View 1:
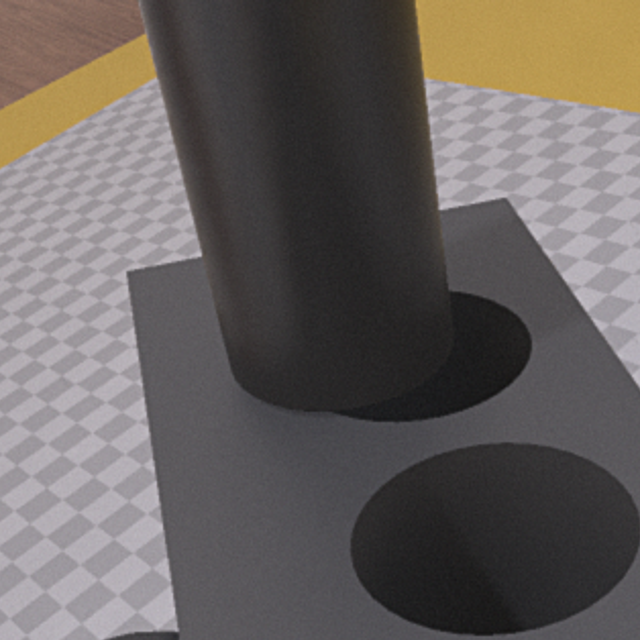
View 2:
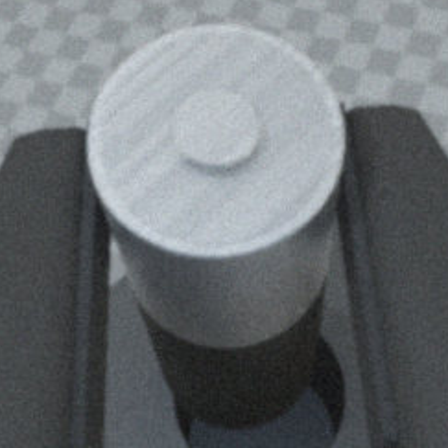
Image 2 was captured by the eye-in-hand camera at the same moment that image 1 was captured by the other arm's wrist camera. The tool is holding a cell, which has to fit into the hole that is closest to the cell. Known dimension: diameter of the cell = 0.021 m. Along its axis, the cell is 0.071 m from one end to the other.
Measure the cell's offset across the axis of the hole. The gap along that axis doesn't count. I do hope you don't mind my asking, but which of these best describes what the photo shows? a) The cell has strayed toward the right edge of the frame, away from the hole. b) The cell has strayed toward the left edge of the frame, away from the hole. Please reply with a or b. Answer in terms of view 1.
b
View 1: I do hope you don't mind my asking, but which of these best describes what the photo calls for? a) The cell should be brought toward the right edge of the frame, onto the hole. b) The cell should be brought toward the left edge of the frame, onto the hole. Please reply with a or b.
a
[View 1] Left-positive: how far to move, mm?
-6.4 mm
